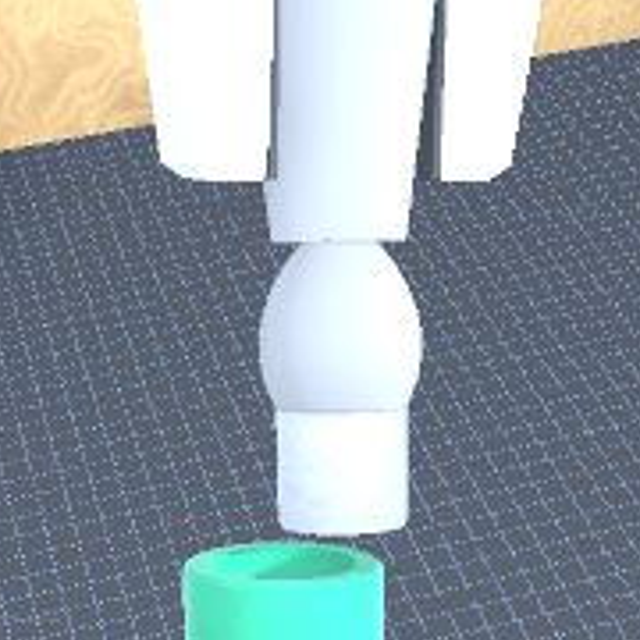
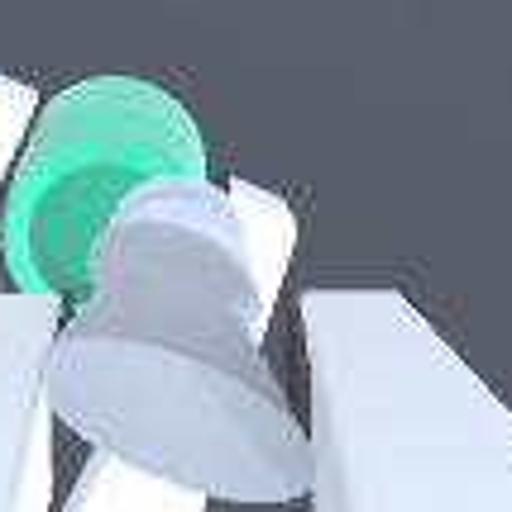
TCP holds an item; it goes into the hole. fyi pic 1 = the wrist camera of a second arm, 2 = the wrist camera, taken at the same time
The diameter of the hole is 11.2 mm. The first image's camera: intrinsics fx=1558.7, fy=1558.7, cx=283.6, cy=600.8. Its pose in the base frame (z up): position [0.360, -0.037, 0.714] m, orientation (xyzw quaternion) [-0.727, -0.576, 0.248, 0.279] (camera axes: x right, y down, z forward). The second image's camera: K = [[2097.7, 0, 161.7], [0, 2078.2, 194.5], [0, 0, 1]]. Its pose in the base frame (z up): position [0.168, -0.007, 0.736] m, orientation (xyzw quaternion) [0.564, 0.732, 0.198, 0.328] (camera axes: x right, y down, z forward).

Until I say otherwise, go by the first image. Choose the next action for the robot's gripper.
Swing the item's tail end 3 degrees toward the camera, pivoting on its leading end. Shift the item 4.5 mm left and 2.7 mm toward the camera. Then slide it straight in.
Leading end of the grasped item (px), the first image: (343, 524)
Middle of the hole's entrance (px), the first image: (284, 562)
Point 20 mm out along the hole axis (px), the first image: (284, 291)
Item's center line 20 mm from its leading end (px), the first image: (339, 257)
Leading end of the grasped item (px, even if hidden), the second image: (176, 239)
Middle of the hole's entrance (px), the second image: (104, 237)
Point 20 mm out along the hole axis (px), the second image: (94, 322)
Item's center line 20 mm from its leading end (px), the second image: (176, 309)
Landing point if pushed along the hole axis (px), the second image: (176, 231)
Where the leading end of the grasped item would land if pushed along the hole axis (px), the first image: (342, 554)
